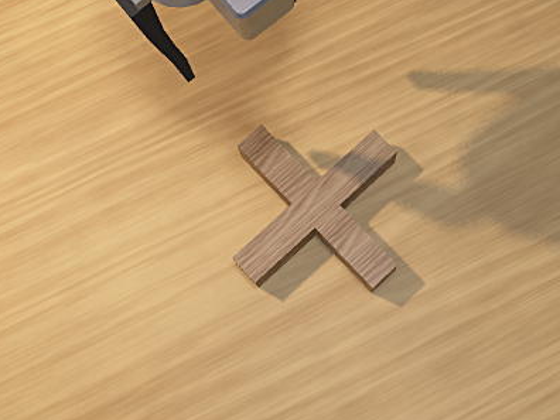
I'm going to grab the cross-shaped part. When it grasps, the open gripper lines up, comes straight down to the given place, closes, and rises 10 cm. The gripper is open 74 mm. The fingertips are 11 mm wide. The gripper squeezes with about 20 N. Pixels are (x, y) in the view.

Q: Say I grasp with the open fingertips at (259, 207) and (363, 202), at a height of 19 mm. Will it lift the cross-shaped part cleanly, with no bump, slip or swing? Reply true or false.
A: true
